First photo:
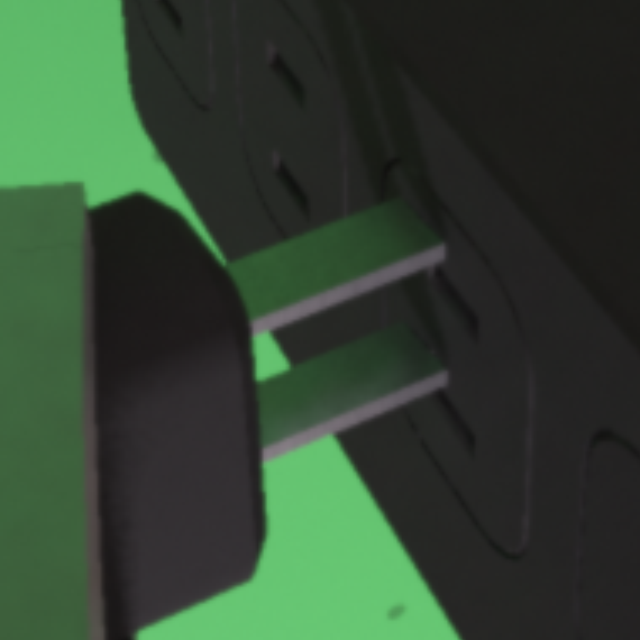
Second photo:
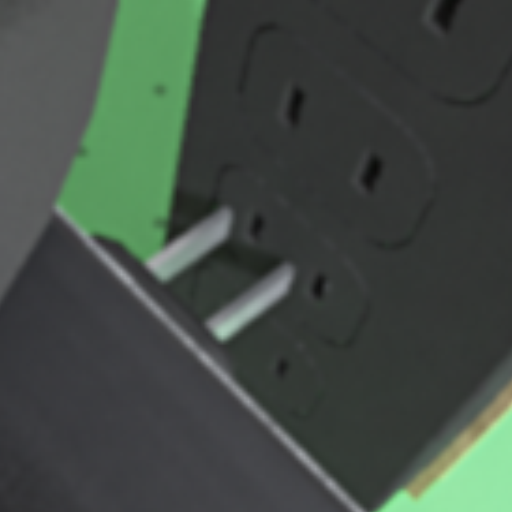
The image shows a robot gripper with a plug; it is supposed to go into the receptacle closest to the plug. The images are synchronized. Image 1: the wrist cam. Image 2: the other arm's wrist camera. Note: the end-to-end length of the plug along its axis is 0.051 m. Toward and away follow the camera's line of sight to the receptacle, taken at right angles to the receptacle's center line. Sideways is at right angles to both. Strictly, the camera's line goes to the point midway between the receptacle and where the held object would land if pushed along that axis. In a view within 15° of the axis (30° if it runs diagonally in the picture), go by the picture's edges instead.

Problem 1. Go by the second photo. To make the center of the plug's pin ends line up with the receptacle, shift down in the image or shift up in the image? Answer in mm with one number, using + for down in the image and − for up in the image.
4

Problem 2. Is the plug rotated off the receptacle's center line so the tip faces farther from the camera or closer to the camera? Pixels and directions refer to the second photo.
Farther

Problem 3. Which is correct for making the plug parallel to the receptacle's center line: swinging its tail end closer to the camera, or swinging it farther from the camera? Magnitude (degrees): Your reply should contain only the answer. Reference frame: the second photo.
4° farther

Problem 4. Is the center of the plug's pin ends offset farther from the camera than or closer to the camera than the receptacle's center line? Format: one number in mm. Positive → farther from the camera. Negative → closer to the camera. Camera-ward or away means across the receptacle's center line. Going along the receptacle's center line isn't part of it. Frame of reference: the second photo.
4

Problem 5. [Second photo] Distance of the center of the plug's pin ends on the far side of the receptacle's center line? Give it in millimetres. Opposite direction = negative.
4

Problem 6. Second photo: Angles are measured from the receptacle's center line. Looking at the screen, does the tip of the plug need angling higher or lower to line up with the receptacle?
Higher

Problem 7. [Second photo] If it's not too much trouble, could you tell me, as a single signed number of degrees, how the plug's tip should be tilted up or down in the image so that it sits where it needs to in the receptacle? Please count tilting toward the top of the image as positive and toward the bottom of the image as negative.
+2°

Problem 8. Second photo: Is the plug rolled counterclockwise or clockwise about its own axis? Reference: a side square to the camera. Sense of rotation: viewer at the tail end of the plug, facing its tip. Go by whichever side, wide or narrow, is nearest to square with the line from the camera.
Counterclockwise
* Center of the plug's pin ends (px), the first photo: [427, 289]
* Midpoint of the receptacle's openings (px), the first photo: [451, 357]
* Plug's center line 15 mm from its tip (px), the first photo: [258, 359]
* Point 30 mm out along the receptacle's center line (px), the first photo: [90, 485]
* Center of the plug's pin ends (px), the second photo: [257, 248]
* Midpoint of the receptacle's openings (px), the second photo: [284, 257]
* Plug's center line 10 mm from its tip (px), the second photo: [208, 283]
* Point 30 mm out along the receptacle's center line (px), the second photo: [129, 381]
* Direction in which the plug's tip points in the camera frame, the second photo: [0.77, -0.53, 0.35]
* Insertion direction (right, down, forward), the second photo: [0.77, -0.57, 0.29]
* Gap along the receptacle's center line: 0 mm
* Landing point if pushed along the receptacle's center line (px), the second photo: [259, 246]
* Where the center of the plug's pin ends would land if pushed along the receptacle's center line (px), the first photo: [432, 287]

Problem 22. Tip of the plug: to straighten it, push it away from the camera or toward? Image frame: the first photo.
Toward
